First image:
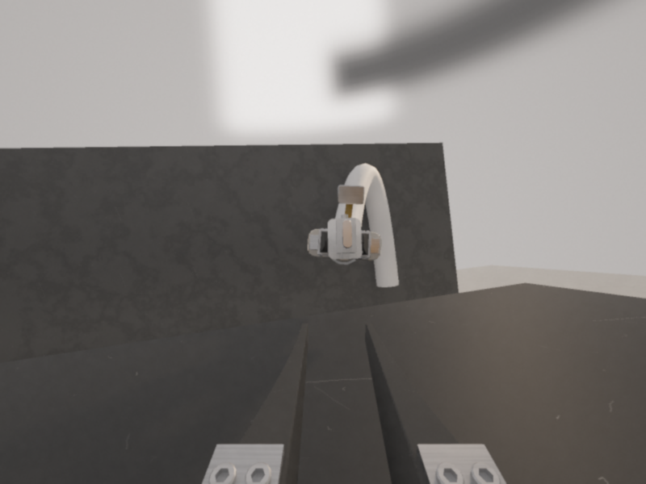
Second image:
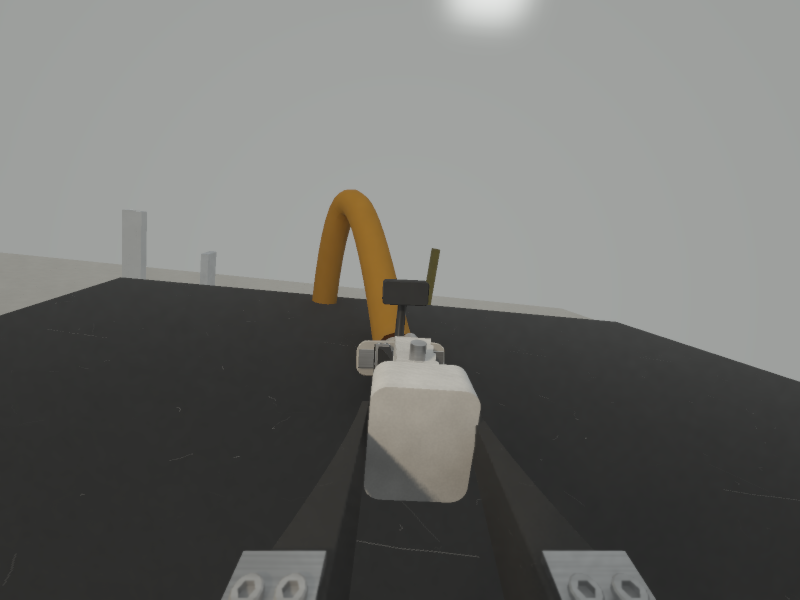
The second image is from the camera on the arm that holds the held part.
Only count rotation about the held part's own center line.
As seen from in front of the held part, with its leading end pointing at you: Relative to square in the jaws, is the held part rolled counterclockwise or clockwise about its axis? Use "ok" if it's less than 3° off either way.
Counterclockwise
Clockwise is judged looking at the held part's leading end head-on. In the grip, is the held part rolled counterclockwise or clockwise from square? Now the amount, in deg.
Counterclockwise, 5°
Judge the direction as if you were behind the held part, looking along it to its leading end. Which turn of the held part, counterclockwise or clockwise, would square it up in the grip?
Counterclockwise
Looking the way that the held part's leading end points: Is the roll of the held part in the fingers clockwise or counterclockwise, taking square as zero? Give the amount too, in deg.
Clockwise, 5°
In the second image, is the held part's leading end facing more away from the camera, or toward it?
Away
